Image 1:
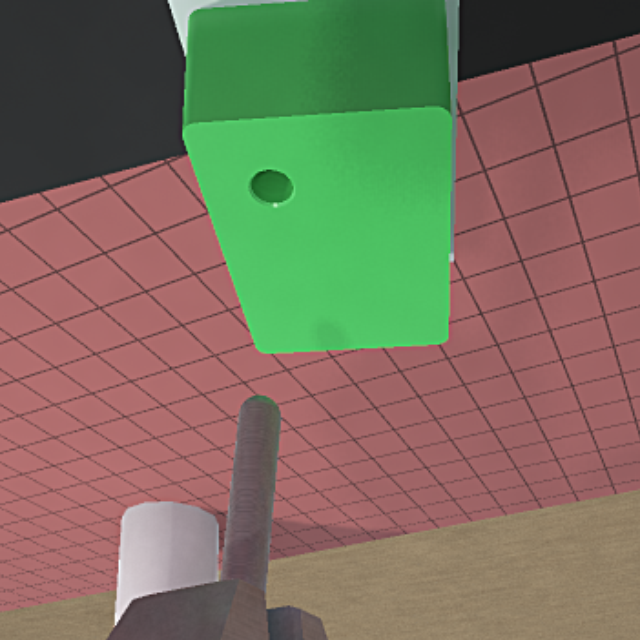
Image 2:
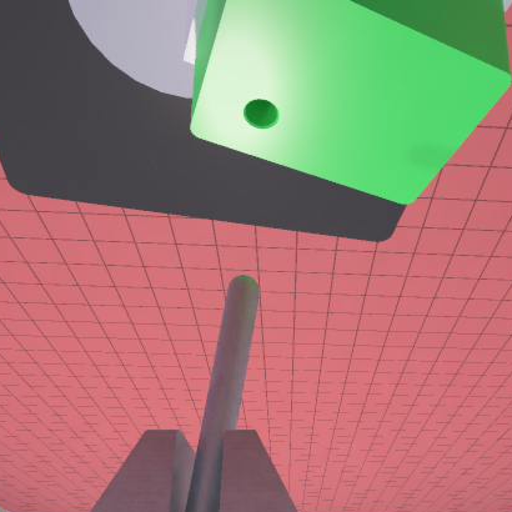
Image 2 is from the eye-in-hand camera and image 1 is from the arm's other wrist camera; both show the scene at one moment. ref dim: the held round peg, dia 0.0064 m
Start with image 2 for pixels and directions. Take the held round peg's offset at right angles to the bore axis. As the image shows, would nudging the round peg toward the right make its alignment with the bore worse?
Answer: No

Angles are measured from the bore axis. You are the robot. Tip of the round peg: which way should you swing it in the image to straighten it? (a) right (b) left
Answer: b
